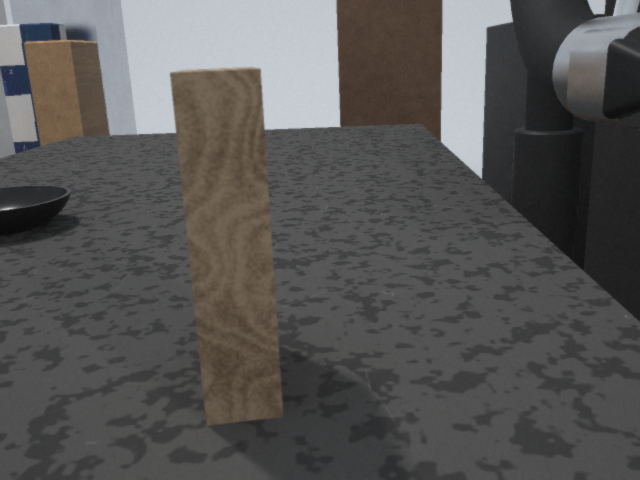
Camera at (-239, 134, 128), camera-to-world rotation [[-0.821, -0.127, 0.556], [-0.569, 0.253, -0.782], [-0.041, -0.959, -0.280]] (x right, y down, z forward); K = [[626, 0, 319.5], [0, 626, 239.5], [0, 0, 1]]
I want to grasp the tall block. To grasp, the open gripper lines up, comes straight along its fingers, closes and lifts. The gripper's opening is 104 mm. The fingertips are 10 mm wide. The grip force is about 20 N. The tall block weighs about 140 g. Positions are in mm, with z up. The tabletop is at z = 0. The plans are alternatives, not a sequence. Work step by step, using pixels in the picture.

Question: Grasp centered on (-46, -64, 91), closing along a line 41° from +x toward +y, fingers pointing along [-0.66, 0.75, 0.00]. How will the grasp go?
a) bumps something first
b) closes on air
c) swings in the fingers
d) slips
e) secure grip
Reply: Open fingertips: (95, 156) and (337, 142)
Their height above the table: 91 mm
Way in: clear.
Between the pads: nothing. They close 4 mm short of it.
Answer: b

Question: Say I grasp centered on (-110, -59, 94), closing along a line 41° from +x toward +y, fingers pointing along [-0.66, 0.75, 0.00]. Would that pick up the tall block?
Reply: Open fingertips: (191, 159) and (470, 143)
Their height above the table: 94 mm
Way in: a finger hits the tall block at (199, 155).
Answer: No

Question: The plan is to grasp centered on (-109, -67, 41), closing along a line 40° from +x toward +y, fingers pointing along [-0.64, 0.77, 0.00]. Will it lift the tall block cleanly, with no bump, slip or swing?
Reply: Open fingertips: (218, 288) and (473, 270)
Their height above the table: 41 mm
Way in: a finger hits the tall block at (221, 253).
Answer: No.

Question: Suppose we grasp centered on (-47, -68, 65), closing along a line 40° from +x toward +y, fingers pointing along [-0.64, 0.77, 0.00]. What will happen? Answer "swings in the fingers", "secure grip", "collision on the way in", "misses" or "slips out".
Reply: Open fingertips: (114, 211) and (347, 197)
Their height above the table: 65 mm
Way in: clear.
Between the pads: nothing. They close 6 mm short of it.
Answer: misses
